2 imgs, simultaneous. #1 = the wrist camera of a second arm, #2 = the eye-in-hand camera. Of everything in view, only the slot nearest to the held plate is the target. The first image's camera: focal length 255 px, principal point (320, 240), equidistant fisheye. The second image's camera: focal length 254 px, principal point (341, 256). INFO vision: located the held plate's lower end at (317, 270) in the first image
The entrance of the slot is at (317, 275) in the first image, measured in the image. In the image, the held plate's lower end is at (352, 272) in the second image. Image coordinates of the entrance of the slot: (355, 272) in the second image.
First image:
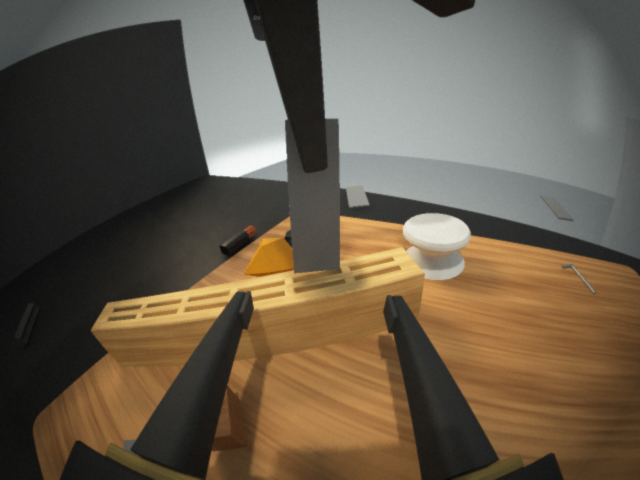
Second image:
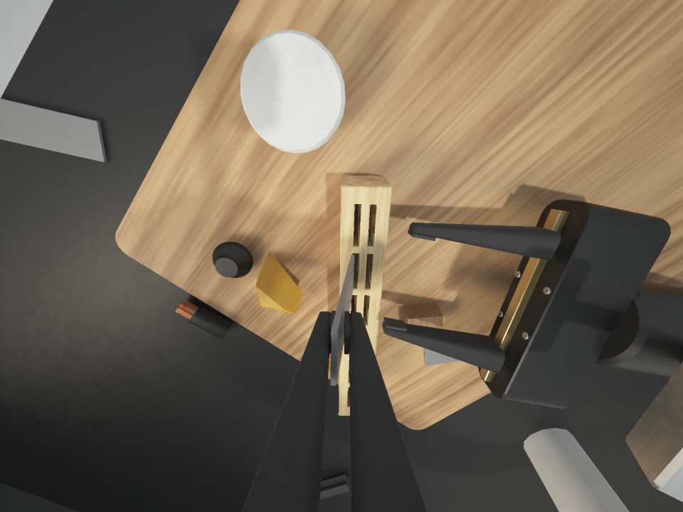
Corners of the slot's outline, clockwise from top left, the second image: (352, 253), (359, 254), (357, 289), (351, 289)
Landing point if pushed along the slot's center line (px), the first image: (317, 273)
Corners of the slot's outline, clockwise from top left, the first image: (292, 278), (340, 268), (341, 272), (293, 282)
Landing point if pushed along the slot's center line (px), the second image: (352, 271)
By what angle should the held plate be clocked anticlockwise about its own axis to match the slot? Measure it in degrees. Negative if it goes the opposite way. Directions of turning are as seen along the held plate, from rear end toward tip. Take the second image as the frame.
1
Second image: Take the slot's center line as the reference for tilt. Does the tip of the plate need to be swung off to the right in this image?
No.
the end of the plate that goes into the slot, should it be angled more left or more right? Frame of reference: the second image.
left
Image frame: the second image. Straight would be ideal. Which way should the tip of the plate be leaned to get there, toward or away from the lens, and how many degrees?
Toward the lens, 8°
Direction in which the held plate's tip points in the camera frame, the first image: [0.03, 0.93, 0.37]
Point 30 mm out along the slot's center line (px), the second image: (357, 297)
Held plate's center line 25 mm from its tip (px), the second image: (348, 289)
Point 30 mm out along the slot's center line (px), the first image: (309, 230)
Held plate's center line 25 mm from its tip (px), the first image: (315, 230)
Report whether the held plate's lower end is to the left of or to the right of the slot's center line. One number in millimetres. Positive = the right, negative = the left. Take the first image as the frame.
0
